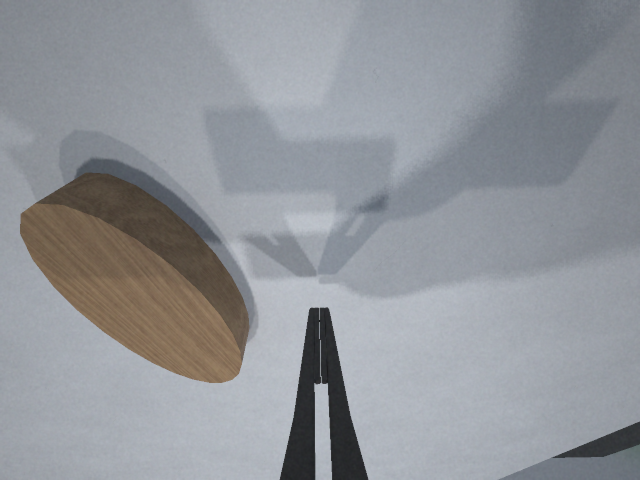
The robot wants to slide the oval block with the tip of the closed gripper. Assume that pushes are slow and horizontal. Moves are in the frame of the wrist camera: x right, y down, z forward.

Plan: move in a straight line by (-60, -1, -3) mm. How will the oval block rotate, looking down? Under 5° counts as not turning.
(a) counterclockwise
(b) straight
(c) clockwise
b
